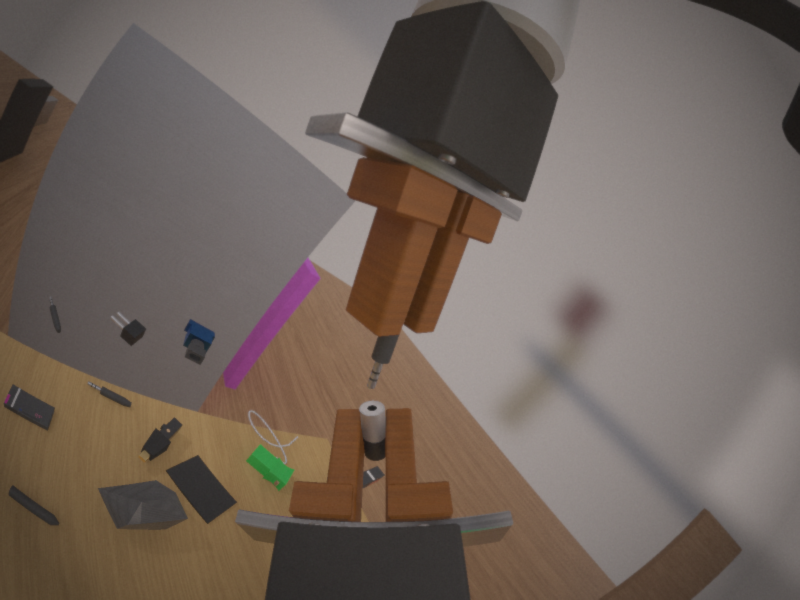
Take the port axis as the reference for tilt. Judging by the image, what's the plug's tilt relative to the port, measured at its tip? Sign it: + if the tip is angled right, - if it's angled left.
-20°

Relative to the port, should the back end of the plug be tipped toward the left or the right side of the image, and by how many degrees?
Toward the left side, 20 degrees

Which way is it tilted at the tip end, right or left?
left

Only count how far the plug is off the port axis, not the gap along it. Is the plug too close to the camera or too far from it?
Too far

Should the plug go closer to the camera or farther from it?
Closer
